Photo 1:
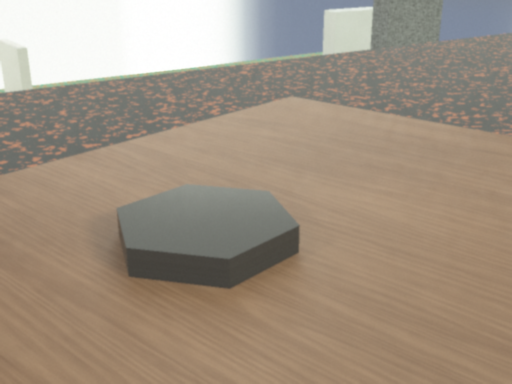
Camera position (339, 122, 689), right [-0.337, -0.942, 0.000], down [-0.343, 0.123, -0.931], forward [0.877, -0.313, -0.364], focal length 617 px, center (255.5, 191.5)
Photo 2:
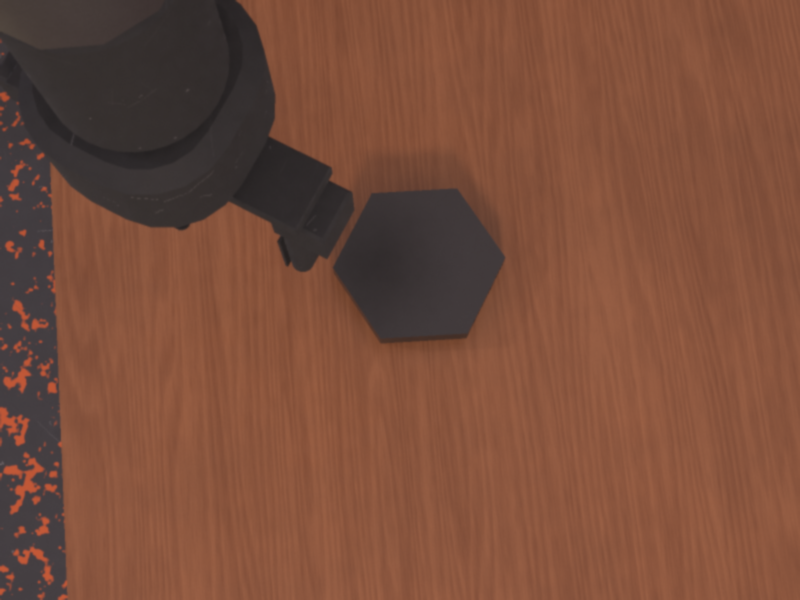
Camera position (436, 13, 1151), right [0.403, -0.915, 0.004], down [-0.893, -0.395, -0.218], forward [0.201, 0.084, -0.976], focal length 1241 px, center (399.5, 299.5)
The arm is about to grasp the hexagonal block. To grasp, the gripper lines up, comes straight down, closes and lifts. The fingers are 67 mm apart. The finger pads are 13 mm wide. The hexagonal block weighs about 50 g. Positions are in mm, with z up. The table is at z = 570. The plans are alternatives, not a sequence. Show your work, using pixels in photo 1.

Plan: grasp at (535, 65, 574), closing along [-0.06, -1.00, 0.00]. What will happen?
Open fingertips: (134, 289) and (308, 265)
Their height above the table: 4 mm
Way in: clear.
The fingers overlap it by 9 mm from their tips.
They meet a corner or a slope.
That's too steep for friction to hold.
Answer: It slips out as the fingers close.

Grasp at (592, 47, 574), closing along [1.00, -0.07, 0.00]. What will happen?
Open fingertips: (210, 189) and (242, 244)
Their height above the table: 4 mm
Way in: a finger hits the hexagonal block at (257, 225).
Answer: A finger hits the hexagonal block on the way in.
